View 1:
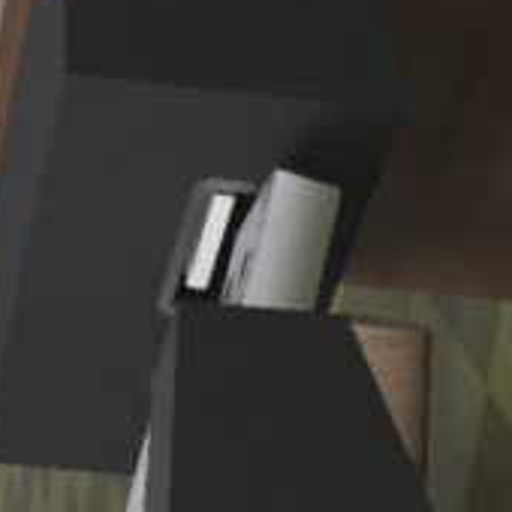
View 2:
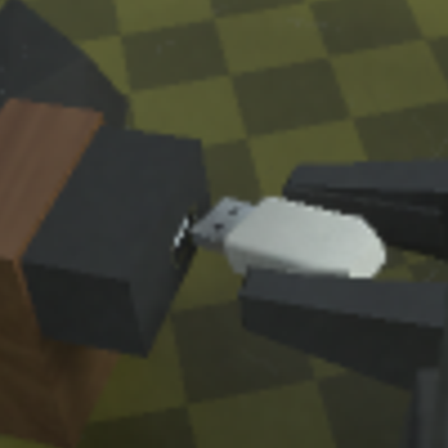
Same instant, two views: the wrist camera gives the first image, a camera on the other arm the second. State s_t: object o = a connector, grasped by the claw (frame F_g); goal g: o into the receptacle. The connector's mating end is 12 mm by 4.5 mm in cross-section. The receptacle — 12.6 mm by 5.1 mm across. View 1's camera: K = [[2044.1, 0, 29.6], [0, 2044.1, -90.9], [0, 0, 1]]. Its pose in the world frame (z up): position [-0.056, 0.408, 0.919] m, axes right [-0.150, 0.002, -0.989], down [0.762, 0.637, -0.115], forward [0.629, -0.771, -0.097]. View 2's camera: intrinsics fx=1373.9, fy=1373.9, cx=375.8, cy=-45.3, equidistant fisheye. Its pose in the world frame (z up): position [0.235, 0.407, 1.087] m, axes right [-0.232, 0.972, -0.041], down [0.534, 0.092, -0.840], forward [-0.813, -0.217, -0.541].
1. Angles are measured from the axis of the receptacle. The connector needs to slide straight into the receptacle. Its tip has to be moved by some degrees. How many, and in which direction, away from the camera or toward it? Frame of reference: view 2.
25 degrees, toward the camera.
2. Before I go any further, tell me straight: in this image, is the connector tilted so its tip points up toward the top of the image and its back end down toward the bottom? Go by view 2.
Yes
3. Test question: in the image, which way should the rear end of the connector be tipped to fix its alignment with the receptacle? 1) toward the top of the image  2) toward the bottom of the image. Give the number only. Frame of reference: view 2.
1
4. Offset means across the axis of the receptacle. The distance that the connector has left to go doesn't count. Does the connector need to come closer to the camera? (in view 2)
Yes.
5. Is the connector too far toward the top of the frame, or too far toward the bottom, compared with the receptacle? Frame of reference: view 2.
Too far toward the top
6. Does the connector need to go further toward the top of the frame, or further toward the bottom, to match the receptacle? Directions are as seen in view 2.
Further toward the bottom
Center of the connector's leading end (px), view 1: [288, 210]
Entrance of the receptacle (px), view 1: [223, 252]
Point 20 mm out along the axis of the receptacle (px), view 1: [247, 500]
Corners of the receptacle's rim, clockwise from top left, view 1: [206, 187], [279, 195], [239, 314], [170, 307]
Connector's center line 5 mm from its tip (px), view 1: [271, 279]
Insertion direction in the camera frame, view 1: [0.00, -0.64, 0.77]
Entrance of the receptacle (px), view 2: [184, 236]
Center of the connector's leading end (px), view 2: [210, 222]
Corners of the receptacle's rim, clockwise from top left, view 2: [193, 207], [196, 224], [176, 266], [172, 248]
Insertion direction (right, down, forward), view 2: [-0.97, -0.09, 0.22]
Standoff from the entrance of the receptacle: 3 mm
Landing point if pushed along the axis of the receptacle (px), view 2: [198, 220]
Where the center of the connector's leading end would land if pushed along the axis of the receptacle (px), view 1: [284, 180]
